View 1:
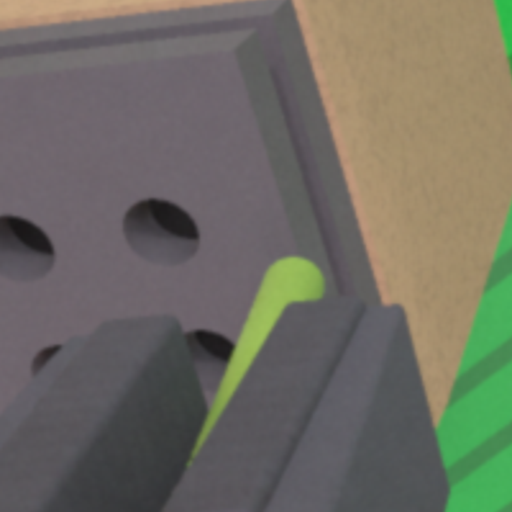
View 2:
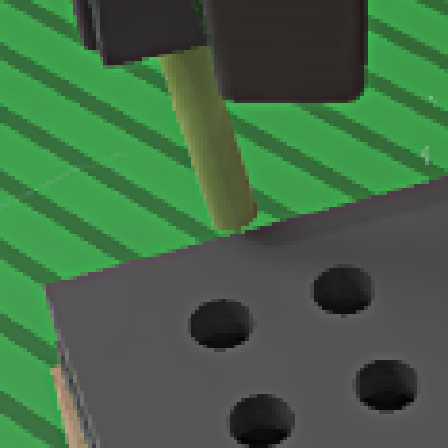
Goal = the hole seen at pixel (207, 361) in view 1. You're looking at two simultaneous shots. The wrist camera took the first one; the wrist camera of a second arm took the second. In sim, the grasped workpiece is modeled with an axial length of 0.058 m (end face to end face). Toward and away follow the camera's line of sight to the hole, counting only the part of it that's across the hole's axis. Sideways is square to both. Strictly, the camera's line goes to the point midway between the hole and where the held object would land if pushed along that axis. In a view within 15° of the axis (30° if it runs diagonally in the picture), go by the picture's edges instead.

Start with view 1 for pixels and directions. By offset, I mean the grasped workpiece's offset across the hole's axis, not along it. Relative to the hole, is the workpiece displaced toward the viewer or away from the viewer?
Toward the viewer
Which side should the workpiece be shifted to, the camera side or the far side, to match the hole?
The far side, 18 mm.
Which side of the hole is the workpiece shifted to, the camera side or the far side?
The camera side, 18 mm.
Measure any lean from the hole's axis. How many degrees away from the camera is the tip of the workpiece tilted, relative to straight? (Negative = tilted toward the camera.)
15°
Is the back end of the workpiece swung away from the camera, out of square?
No
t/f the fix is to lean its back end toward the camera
false
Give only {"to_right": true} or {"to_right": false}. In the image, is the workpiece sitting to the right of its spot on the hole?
{"to_right": true}
